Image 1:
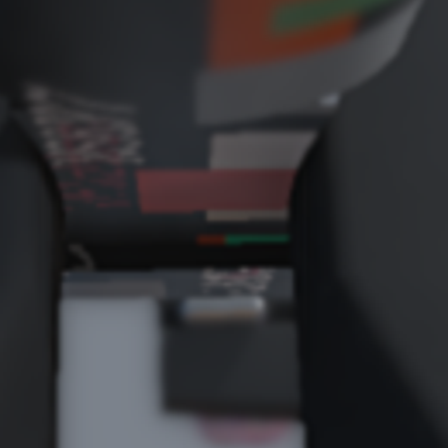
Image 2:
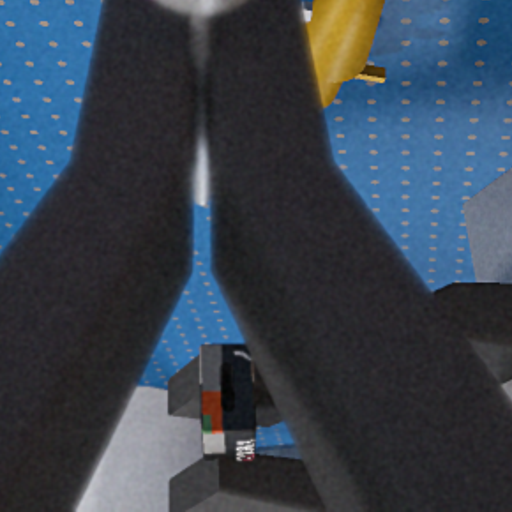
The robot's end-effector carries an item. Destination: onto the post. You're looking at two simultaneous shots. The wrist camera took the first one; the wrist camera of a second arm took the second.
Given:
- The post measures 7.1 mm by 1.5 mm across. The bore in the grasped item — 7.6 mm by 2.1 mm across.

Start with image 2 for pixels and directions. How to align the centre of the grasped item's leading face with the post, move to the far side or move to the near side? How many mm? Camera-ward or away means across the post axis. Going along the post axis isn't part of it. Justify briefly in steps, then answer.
Leading end at [227, 386], post at [201, 173]
Gap along the axis ≈ 69.9 mm
Pushed straight on, it lands at [241, 165]
Its miss has a component of 9.3 px to the far side
Scale that way ≈ 9.26 px/mm
Offset = 9.3 / 9.26 = 1.0 mm
So: near side, 1.0 mm

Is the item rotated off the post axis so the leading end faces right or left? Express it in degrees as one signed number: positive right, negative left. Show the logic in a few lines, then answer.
Leading end at [227, 386]
30 mm back along its center line: [227, 447]
If it were straight, that would be at [223, 439]
The difference has a component of 4.1 px right
At about 5.85 px/mm, that's 4.1 / 5.85 = 0.7 mm
Its tail end leans asin(0.7 / 30) = 1° that way, so its leading end points left
So: -1

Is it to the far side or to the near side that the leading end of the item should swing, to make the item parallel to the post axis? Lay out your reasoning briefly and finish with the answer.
Leading end at [227, 386]
30 mm back along its center line: [227, 447]
If it were straight, that would be at [223, 439]
The difference has a component of 7.2 px to the near side
At about 5.96 px/mm, that's 7.2 / 5.96 = 1.2 mm
Its tail end leans asin(1.2 / 30) = 2° that way, so its leading end points to the far side
So: near side
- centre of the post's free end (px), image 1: [221, 307]
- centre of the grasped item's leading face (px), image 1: [176, 224]
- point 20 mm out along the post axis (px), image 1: [214, 276]
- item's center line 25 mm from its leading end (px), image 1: [175, 145]
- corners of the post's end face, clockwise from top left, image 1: [180, 300], [261, 296], [262, 313], [181, 317]
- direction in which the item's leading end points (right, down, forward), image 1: [0.00, 0.17, 0.99]
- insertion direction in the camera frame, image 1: [0.04, 0.19, 0.98]
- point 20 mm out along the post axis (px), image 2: [201, 257]
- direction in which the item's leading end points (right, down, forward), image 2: [-0.02, -0.57, -0.82]
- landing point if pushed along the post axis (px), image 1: [213, 351]
